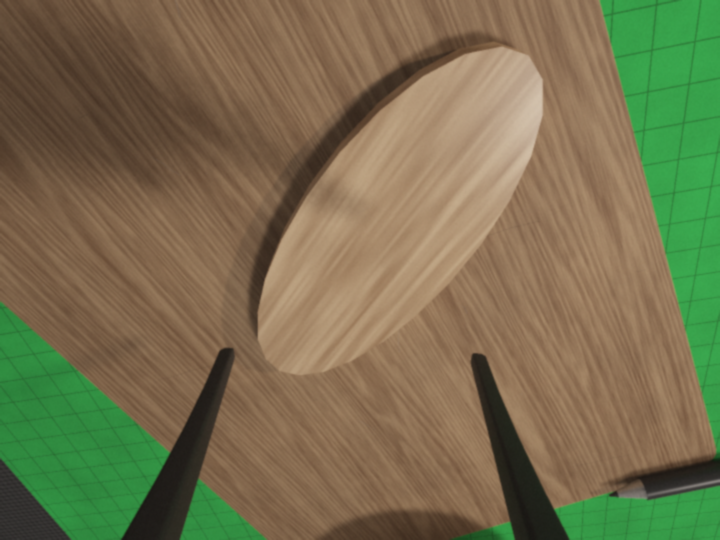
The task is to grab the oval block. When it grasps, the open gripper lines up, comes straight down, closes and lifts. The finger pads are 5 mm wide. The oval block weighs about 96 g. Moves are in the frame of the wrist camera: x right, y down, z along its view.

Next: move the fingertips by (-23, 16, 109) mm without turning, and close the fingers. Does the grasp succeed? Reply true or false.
false

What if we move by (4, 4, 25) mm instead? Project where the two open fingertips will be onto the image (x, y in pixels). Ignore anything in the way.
(261, 351) and (465, 355)

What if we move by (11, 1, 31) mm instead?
(282, 342) and (480, 347)

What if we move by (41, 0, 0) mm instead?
(360, 352) and (596, 358)

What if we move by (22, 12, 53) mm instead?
(315, 359) and (494, 363)
